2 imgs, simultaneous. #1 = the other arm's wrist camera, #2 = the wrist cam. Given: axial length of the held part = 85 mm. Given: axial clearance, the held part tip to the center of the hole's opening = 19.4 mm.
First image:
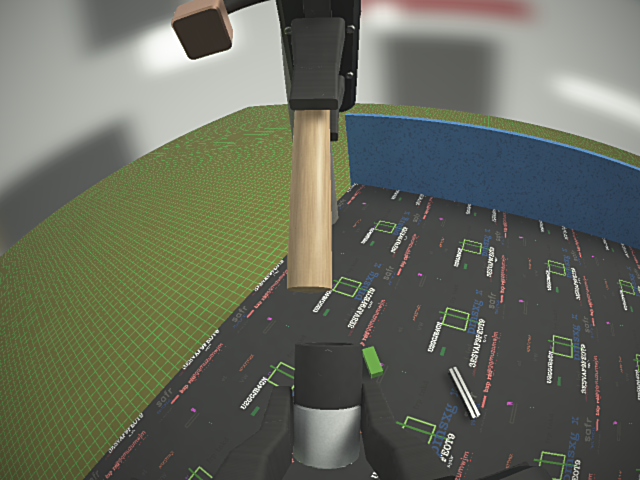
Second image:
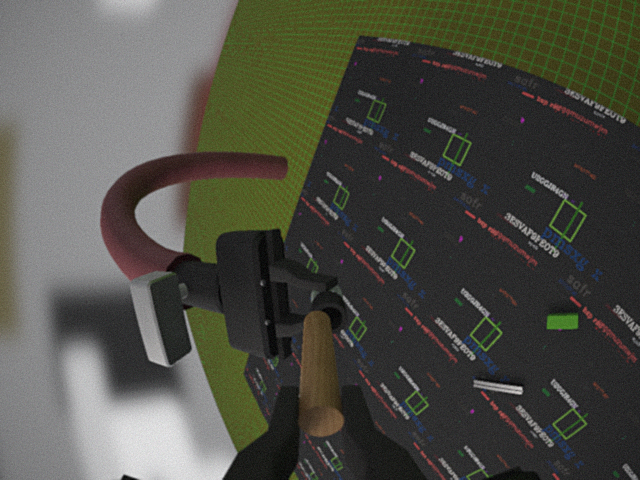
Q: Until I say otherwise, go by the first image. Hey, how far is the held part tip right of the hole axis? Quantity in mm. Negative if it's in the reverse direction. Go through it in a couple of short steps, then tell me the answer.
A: Tip at (309, 289), hole at (328, 343)
Gap along the axis ≈ 19.4 mm
Pushed straight in, it lands at (307, 344)
Its miss has a component of 20.9 px left
Scale that way ≈ 2.8 px/mm
Offset = 20.9 / 2.8 = 7.5 mm
Answer: -7.5

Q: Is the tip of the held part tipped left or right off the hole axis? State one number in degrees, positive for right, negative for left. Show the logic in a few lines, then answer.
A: Tip at (309, 289)
50 mm back along its center line: (311, 166)
If it were straight, that would be at (313, 165)
The difference has a component of 2.7 px left
At about 2.45 px/mm, that's 2.7 / 2.45 = 1.1 mm
Its tail end leans asin(1.1 / 50) = 1° that way, so its tip points right
Answer: 1

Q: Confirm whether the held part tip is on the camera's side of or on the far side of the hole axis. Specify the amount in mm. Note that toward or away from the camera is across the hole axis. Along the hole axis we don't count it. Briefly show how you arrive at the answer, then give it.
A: The first image: tip at (309, 289), hole at (328, 343)
The second image: tip at (317, 322), hole at (329, 319)
Let g be the gap along the axis, d the offset away from the first image's camera, and s the offset to the right in the first image
s ≈ -7.5 mm
In the first image it looks 18.9 mm out along the axis: 1.0 g + 0.06 d = 18.9
In the second image it looks -7.6 mm across the axis (right is positive): 1.0 d - 0.05 s = -7.6
Solving: g = 19.4 mm, d = -8.0 mm
Answer: Camera's side, 8.0 mm
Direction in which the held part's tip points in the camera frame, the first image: [0.00, 0.95, -0.30]
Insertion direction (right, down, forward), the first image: [-0.02, 0.96, -0.29]
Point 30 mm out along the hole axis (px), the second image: (331, 340)
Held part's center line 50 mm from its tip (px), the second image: (318, 368)
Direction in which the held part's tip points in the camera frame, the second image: [-0.02, -0.16, 0.99]
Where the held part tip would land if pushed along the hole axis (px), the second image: (317, 309)
